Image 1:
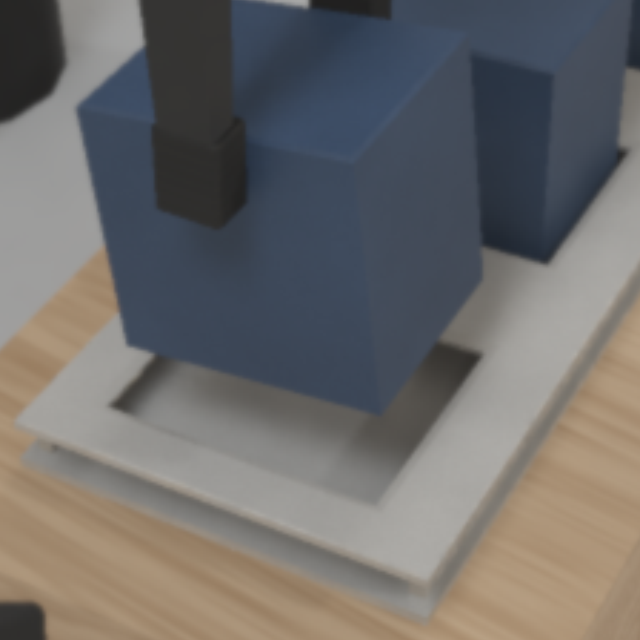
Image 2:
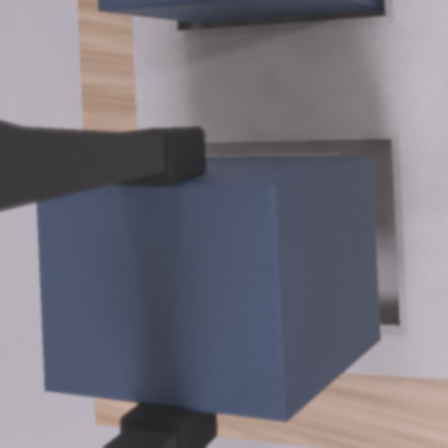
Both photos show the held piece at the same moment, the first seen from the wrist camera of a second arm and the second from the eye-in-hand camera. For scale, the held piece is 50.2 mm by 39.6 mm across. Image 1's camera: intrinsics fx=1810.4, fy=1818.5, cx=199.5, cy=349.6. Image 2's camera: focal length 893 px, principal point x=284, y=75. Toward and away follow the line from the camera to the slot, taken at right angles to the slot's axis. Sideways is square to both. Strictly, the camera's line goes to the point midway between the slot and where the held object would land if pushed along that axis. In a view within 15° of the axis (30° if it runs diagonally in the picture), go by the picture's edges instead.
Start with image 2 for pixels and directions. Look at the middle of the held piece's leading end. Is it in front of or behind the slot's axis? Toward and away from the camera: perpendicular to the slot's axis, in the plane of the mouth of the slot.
in front

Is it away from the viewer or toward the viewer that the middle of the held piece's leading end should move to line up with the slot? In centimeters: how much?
away, 0.2 cm

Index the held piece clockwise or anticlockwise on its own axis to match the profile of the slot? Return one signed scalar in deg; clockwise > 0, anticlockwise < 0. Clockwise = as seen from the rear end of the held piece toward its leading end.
0.0

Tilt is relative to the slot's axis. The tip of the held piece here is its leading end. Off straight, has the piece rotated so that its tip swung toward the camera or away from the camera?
Toward the camera

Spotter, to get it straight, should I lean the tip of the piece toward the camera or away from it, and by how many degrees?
Away from the camera, 4.5°

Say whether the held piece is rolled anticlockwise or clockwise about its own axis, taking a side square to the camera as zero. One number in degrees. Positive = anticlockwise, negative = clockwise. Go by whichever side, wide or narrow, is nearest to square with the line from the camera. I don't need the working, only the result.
-22.2
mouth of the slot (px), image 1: x=296, y=375
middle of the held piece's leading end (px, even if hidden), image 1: x=305, y=315
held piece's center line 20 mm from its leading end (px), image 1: x=292, y=222
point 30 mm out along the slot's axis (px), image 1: x=290, y=243
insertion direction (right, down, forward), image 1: [0.07, 0.76, 0.65]
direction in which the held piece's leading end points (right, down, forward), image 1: [0.14, 0.78, 0.61]
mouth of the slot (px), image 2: x=284, y=231
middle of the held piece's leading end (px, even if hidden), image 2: x=272, y=243
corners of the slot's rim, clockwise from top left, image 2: x=180, y=143, x=390, y=138, x=399, y=327, x=187, y=316
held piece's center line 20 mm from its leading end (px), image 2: x=230, y=260
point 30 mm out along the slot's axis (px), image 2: x=236, y=255
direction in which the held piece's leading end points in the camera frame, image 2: [0.42, -0.01, 0.91]
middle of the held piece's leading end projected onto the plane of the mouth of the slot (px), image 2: x=294, y=232
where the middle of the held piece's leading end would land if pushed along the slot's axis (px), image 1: x=308, y=379
